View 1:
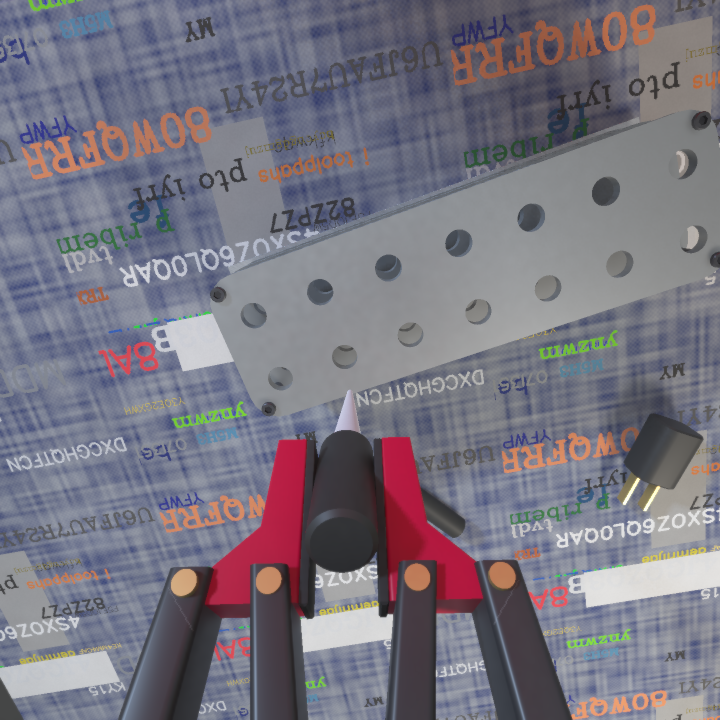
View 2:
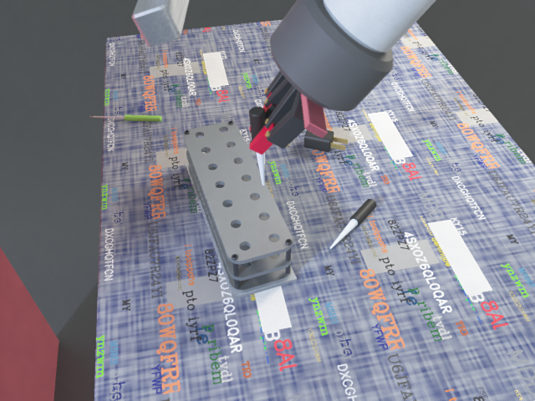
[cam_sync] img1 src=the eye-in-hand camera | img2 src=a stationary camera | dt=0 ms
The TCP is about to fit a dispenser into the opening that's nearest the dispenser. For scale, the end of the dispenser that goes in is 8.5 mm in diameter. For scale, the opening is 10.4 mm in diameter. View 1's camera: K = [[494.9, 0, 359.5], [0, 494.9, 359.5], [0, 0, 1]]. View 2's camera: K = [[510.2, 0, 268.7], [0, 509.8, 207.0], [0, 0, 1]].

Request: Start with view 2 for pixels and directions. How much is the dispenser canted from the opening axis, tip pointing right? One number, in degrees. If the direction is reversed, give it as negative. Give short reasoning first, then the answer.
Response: Tip at (263, 184)
50 mm back along its center line: (259, 142)
If it were straight, that would be at (262, 141)
The difference has a component of 3.0 px left
At about 1.2 px/mm, that's 3.0 / 1.2 = 2.5 mm
Its rear end leans asin(2.5 / 50) = 3° that way, so its tip points right
=> 3
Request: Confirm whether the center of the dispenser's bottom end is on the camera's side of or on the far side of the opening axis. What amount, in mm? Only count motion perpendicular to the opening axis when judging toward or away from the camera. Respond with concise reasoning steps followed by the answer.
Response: View 2: tip at (263, 184), opening at (264, 216)
View 1: tip at (349, 392), opening at (344, 357)
Let g be the gap along the axis, d the offset away from view 2's camera, and s the offset to the right in view 2
s ≈ -0.2 mm
In view 2 it looks 28.5 mm out along the axis: 0.67 g + 0.74 d = 28.5
In view 1 it looks 2.8 mm across the axis (right is positive): 0.99 d + 0.11 s = 2.8
Solving: g = 39.4 mm, d = 2.9 mm
=> Far side, 2.9 mm
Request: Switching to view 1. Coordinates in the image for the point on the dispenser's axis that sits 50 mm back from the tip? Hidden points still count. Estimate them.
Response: (346, 460)
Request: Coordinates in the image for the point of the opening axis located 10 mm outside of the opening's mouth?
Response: (343, 364)
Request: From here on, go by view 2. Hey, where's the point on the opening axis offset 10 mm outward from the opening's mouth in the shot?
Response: (264, 209)
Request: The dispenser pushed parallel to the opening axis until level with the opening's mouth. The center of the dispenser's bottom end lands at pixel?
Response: (264, 214)
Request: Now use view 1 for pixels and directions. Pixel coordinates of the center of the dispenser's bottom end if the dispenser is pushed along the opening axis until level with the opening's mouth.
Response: (351, 356)
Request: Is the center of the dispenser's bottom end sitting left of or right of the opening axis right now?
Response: Right
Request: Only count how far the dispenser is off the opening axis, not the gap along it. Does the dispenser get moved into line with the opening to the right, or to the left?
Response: left
